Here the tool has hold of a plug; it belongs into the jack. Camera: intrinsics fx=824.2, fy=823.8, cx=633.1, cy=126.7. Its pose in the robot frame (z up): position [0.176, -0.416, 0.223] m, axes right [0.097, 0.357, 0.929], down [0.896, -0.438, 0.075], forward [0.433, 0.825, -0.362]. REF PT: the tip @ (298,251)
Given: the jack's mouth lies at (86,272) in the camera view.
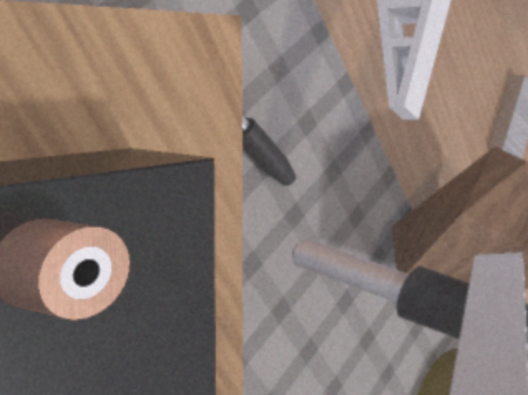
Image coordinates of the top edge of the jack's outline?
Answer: (91,258)
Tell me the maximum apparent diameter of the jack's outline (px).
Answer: 31 px
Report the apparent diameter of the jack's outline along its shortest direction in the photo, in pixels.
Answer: 25 px
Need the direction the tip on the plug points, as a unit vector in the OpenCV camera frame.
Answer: [-0.94, -0.27, 0.22]
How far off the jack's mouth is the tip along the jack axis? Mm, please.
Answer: 40.9 mm
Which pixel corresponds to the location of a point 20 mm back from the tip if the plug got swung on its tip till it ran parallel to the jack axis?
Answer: (418,270)
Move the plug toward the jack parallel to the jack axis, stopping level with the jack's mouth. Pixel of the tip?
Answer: (95,217)
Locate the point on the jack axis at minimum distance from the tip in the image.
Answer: (289,313)
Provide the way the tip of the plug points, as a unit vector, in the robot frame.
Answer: [-0.24, -0.03, -0.97]
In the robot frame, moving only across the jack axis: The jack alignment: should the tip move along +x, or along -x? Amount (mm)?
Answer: +x, 7.3 mm
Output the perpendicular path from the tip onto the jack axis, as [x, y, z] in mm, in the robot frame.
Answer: [7.3, -4.7, 0.0]
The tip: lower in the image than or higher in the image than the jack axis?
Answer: Higher
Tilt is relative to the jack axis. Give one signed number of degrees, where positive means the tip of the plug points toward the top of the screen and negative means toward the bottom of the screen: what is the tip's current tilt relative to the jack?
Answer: 9
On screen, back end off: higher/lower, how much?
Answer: Lower, 9°
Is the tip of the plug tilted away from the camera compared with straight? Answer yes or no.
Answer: no
